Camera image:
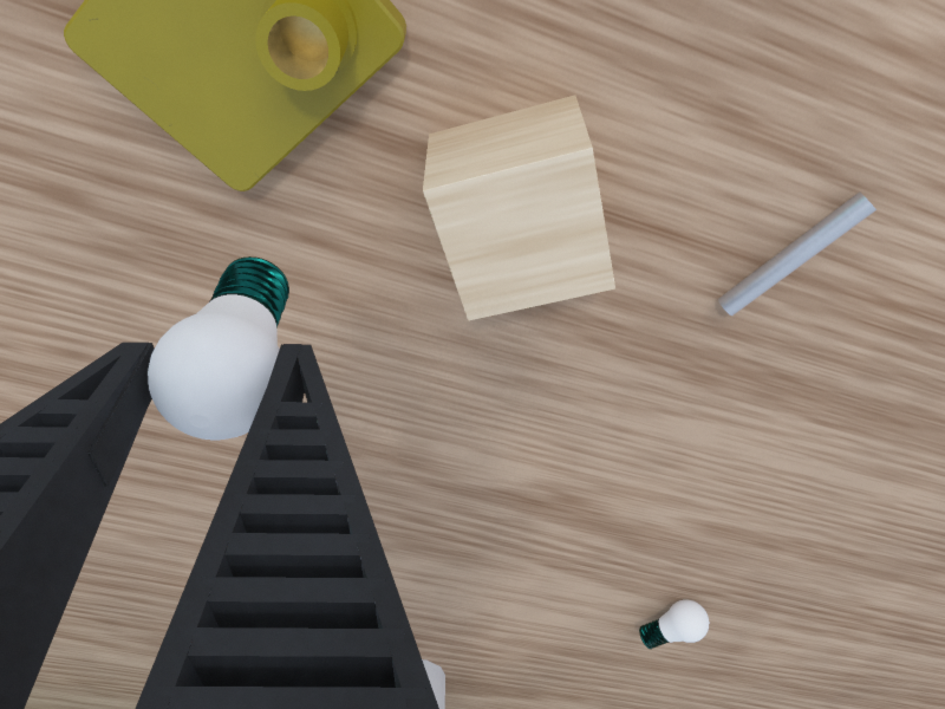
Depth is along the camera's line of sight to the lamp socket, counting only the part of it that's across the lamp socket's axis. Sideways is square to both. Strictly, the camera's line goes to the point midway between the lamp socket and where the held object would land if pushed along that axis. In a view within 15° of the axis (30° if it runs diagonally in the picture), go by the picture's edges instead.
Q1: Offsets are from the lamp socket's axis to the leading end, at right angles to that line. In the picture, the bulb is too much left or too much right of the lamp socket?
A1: Too much right
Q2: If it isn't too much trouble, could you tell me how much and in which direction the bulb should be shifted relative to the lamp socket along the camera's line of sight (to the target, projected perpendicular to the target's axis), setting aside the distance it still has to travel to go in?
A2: 25.4 mm toward the camera
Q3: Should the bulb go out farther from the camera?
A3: No
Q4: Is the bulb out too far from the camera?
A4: Yes
